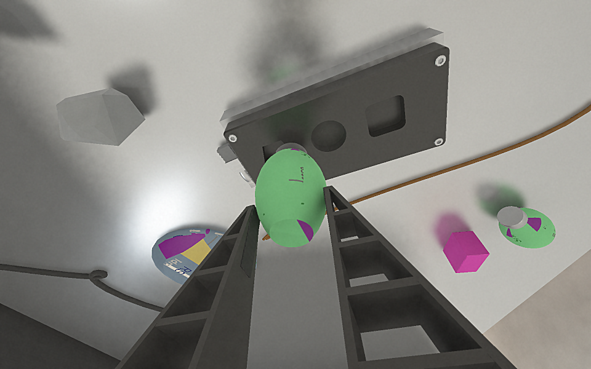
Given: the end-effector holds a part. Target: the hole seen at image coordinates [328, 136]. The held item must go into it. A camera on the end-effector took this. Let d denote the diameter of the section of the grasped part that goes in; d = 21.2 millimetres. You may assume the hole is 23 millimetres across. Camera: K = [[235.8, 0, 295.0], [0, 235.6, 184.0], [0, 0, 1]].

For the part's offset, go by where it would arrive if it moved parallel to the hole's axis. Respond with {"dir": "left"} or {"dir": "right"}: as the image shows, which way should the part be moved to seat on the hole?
{"dir": "right"}
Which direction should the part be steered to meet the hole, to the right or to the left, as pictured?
It should be steered to the right.
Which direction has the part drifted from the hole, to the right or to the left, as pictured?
It has drifted to the left.
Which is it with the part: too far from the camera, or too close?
Too far from the camera, 5.0 mm.
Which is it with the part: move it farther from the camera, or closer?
Move it closer to the camera, 5.0 mm.
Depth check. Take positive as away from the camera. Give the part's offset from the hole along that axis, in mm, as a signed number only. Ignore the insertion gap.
+5.0
